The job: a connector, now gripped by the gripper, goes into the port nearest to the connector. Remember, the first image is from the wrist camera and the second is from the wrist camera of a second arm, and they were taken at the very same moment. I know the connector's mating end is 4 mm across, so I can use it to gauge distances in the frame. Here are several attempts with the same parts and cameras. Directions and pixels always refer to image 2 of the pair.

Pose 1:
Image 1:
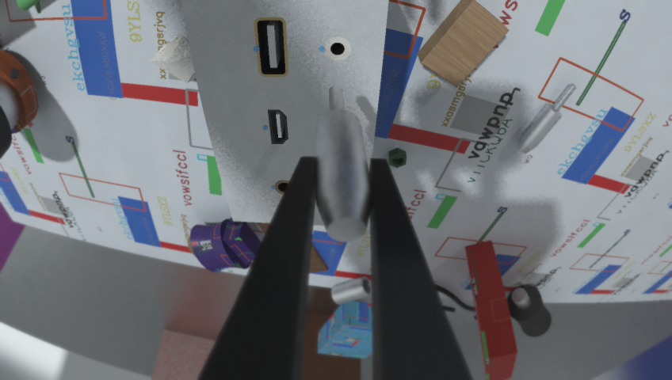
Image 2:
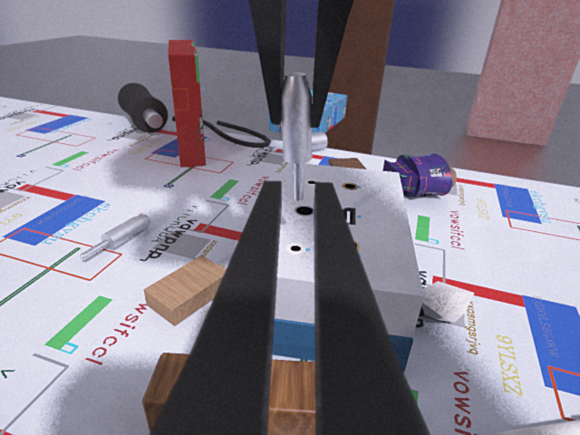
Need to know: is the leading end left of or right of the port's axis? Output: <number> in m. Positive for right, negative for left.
0.000

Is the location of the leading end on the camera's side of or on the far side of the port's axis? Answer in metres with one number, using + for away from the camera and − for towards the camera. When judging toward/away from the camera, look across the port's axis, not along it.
0.003

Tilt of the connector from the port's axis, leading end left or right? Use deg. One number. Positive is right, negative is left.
4

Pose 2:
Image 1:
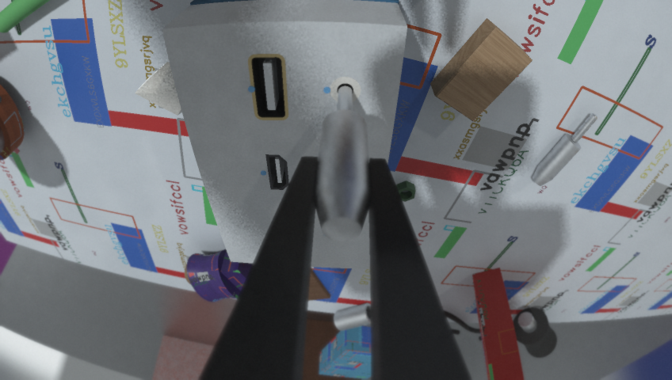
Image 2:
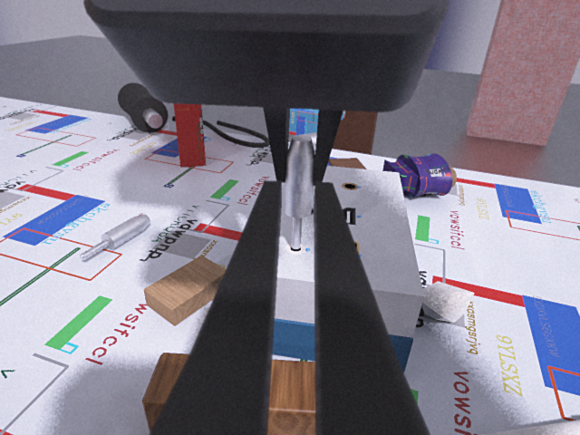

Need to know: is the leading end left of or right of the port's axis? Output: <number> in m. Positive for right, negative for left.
0.000

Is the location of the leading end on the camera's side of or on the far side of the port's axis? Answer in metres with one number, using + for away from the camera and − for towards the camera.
0.000

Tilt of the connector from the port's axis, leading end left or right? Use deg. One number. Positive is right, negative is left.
0

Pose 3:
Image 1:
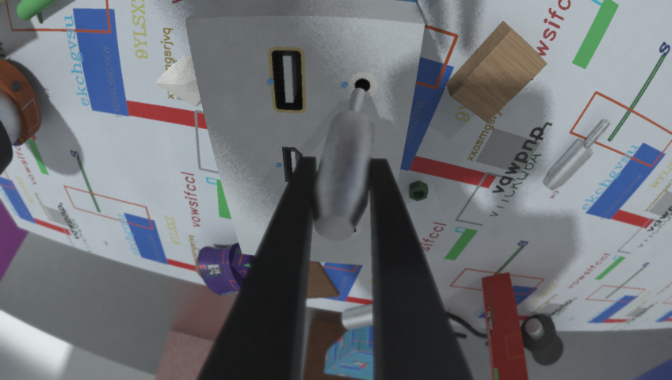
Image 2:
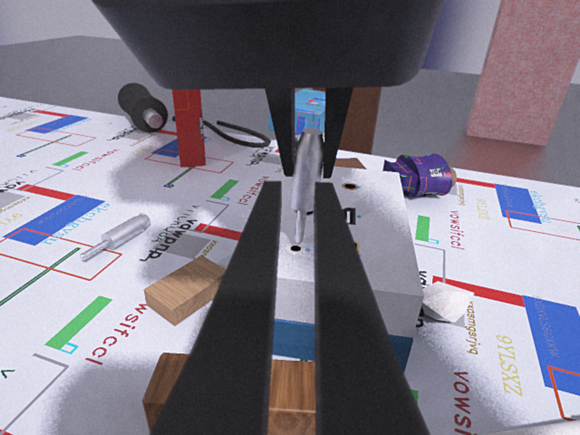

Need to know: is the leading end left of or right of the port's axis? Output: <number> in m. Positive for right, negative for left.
0.001

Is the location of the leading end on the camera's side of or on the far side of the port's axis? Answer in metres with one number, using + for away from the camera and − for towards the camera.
0.001

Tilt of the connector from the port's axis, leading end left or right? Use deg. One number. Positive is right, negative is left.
-3
